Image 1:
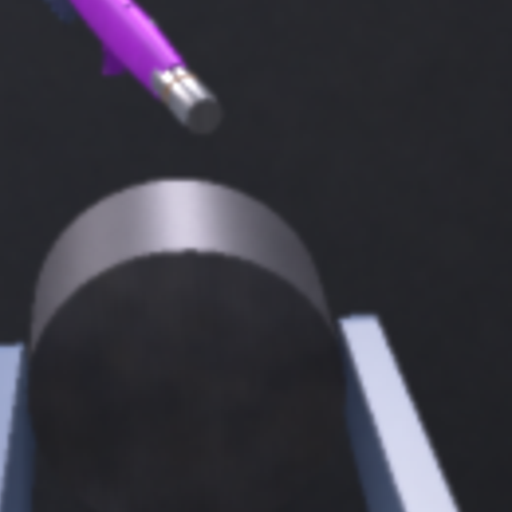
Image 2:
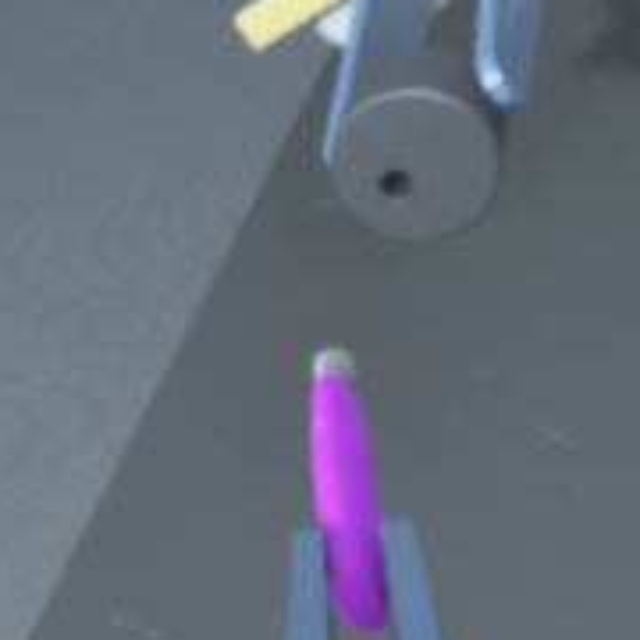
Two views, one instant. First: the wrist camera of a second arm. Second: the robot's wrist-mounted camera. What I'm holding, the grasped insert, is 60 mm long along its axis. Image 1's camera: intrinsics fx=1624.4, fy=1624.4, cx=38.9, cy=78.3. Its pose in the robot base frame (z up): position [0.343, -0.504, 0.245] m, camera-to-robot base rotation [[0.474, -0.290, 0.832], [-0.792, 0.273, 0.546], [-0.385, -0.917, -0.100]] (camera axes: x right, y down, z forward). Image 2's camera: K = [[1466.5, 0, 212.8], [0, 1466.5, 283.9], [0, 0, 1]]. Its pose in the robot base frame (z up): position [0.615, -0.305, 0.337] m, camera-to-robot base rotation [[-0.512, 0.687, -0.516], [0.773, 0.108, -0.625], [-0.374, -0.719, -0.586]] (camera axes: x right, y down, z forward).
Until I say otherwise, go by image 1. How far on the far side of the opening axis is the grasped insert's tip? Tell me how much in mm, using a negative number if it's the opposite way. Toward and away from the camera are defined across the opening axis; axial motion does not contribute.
-2.1
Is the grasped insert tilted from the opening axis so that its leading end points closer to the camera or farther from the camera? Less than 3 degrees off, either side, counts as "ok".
Farther
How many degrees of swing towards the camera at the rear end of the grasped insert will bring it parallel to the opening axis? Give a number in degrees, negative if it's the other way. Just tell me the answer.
-8
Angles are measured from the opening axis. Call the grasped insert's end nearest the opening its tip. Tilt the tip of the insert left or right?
Left
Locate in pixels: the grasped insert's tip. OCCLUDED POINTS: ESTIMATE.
[204, 116]
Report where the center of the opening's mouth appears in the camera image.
[220, 316]
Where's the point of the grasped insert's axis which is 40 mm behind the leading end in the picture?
[103, 7]
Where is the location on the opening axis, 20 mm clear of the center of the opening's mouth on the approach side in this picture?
[207, 232]
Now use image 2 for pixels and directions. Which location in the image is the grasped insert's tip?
[333, 366]
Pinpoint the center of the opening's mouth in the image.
[395, 185]
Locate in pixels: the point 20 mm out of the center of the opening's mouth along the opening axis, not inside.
[380, 251]
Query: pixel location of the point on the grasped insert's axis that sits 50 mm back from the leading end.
[353, 549]
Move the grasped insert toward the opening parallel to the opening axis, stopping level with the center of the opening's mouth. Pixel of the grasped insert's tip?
[379, 179]
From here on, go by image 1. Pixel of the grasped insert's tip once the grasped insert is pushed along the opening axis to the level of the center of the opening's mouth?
[235, 293]
